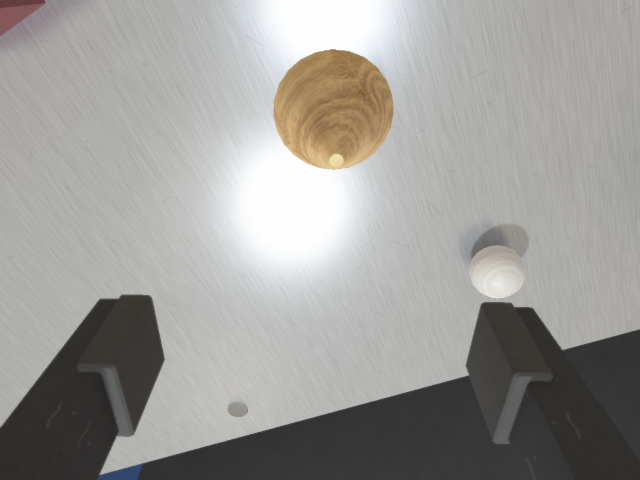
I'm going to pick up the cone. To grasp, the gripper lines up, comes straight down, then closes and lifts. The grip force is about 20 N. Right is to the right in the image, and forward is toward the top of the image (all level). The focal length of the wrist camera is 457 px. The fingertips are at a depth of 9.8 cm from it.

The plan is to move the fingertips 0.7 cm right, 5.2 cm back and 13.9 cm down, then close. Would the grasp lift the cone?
No.
